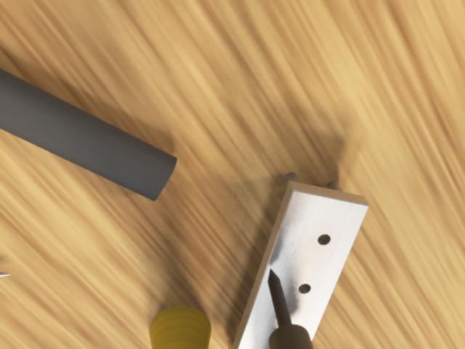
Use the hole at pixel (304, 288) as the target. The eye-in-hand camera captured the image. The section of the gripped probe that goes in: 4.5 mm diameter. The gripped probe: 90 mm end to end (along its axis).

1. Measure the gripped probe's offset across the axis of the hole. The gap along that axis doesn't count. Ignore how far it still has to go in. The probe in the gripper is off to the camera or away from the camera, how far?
To the camera, 13.7 mm.

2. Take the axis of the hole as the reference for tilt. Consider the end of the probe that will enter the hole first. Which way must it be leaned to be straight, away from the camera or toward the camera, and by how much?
Away from the camera, 2°

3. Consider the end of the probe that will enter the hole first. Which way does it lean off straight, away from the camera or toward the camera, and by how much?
Toward the camera, 2°

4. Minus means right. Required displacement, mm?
-9.9 mm

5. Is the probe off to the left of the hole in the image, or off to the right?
It's off to the left.

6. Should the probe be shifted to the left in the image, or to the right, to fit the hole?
It should be shifted to the right.
